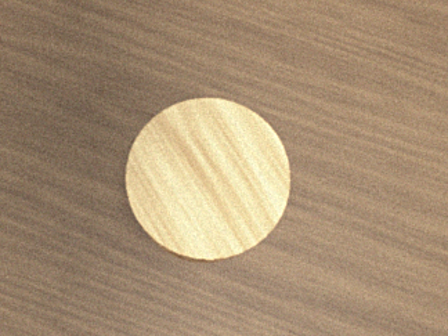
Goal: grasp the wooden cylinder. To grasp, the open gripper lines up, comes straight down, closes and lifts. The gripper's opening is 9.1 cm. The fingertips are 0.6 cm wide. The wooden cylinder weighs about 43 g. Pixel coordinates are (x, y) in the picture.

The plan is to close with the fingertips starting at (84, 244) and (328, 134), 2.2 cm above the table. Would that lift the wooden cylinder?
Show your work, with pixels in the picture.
Way in: clear.
The fingers overlap it by 1.2 cm from their tips.
Width at the pads: 5.1 cm
Once gripped, the pads press on it head-on.
Weight: about 43 g
Center of mass: (205, 185), 0.2 cm horizontally from the middle of where it's gripped
The pads can hold that.
Answer: Yes
